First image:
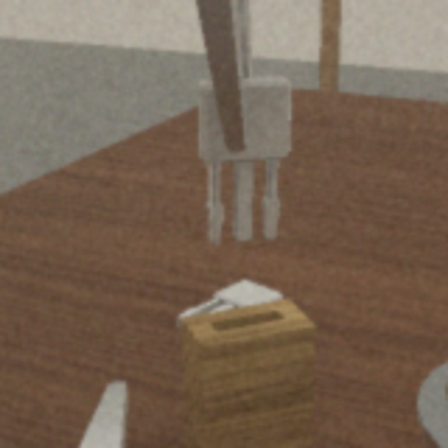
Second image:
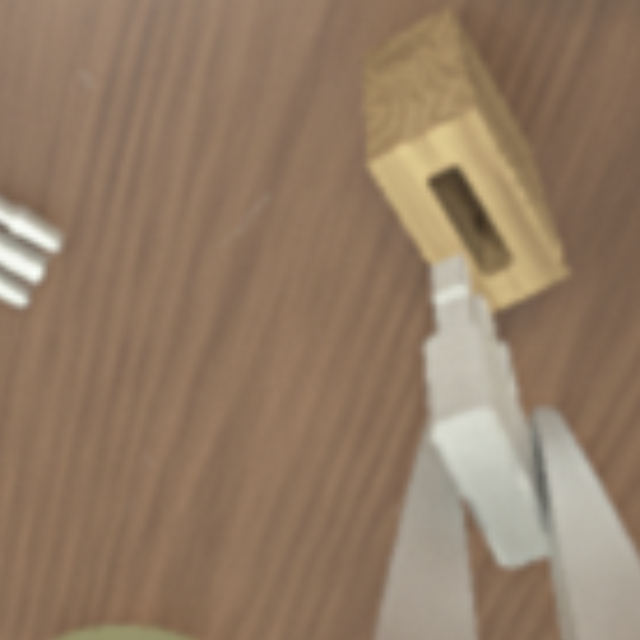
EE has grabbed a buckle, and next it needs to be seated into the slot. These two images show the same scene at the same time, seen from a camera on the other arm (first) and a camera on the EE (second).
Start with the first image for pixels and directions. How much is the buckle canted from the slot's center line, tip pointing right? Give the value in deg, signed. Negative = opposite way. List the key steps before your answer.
Tip at x=242, y=238
30 mm back along its center line: x=244, y=137
If it were straight, that would be at x=240, y=137
The difference has a component of 3.4 px right
At about 3.6 px/mm, that's 3.4 / 3.6 = 0.9 mm
Its tail end leans asin(0.9 / 30) = 2° that way, so its tip points left
=> -2

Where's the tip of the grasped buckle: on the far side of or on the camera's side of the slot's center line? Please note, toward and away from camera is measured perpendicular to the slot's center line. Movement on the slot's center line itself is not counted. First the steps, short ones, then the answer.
The first image: tip at x=242, y=238, slot at x=247, y=320
The second image: tip at x=470, y=310, slot at x=471, y=222
Let g be the gap along the axis, d the offset away from the first image's camera, and s the offset to the right in the first image
s ≈ -1.3 mm
In the first image it looks 24.0 mm out along the axis: 0.89 g + 0.45 d = 24.0
In the second image it looks -2.6 mm across the axis (right is positive): -1.0 d + 0.06 s = -2.6
Solving: g = 25.7 mm, d = 2.5 mm
=> far side

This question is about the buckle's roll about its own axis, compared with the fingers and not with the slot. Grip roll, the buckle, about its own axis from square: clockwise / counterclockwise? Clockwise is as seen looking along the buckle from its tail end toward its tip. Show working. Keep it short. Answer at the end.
Across its tip, its midline runs from x=210, y=241 to x=272, y=236
Square in the fingers, that would run from x=210, y=236 to x=274, y=241
So it's rolled about 24° counterclockwise
=> counterclockwise

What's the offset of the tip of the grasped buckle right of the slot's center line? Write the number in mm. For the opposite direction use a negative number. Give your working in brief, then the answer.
Tip at x=242, y=238, slot at x=247, y=320
Gap along the axis ≈ 25.7 mm
Pushed straight in, it lands at x=243, y=317
Its miss has a component of 4.3 px left
Scale that way ≈ 3.27 px/mm
Offset = 4.3 / 3.27 = 1.3 mm
=> -1.3

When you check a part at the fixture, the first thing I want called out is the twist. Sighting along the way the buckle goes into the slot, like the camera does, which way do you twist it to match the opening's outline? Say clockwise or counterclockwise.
counterclockwise

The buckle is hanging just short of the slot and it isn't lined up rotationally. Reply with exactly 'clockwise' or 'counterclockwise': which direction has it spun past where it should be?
clockwise
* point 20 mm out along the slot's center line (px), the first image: x=246, y=260
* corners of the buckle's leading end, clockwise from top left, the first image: x=208, y=238, x=270, y=233, x=275, y=239, x=213, y=244
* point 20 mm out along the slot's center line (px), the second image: x=482, y=281
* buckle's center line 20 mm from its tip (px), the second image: x=481, y=381
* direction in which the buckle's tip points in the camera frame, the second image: [-0.03, -0.52, 0.85]
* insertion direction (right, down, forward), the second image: [-0.04, -0.55, 0.83]
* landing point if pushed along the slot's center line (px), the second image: x=457, y=231
